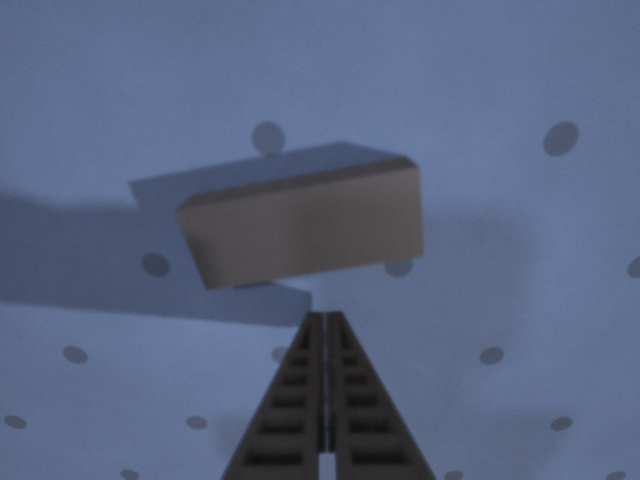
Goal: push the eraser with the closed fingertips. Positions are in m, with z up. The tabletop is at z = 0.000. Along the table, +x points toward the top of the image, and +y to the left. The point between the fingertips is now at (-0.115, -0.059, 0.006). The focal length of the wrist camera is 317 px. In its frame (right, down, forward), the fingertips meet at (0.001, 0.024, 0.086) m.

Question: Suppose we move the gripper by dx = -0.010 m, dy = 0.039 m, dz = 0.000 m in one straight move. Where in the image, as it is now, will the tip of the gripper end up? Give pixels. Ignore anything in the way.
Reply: (187, 355)

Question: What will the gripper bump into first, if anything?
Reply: Nothing

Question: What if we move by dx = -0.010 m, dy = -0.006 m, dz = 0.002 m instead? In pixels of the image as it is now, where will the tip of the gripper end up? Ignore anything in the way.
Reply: (345, 360)

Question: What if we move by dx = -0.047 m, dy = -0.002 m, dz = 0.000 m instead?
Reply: (330, 438)
